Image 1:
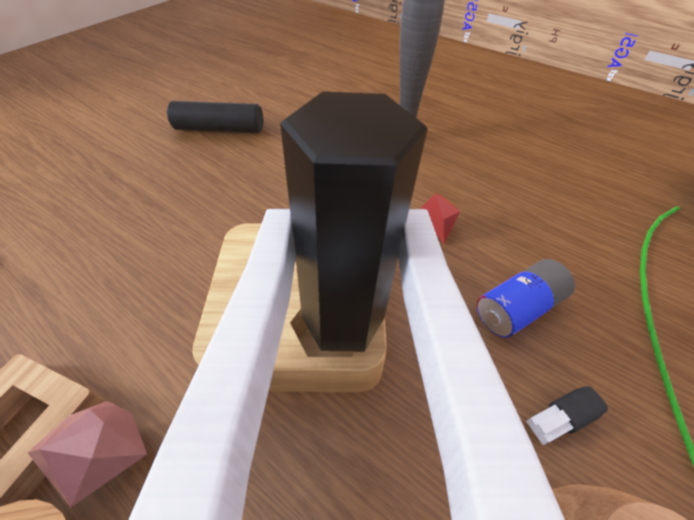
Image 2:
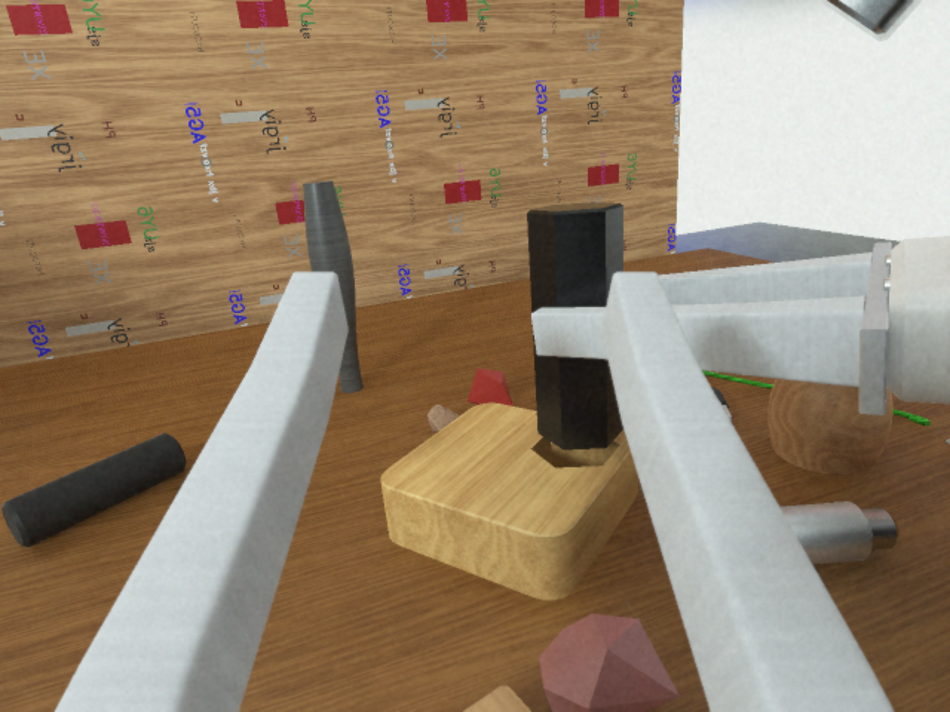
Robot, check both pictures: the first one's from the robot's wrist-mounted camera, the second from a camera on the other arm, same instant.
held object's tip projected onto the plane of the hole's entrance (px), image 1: (343, 323)
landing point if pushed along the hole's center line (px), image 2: (580, 441)
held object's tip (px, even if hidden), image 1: (343, 319)

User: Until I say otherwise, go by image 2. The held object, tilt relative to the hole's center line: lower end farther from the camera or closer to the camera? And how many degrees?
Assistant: closer, 2°
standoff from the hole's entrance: 4.0 mm
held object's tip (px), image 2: (580, 433)

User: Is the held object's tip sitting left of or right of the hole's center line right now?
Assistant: right
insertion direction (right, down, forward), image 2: [0.08, 0.93, 0.35]
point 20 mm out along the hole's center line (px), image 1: (329, 301)
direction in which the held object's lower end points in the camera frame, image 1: [-0.04, 0.63, 0.77]
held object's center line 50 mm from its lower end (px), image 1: (346, 252)
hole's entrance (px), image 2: (574, 446)
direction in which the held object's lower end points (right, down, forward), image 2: [0.08, 0.95, 0.31]
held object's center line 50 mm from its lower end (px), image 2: (577, 330)

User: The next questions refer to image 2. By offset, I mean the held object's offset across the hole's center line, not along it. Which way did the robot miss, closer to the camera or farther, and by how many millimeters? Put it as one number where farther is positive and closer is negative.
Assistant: +5.4 mm

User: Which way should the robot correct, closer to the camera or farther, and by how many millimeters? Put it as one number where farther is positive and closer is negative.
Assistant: -5.4 mm
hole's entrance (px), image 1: (330, 323)
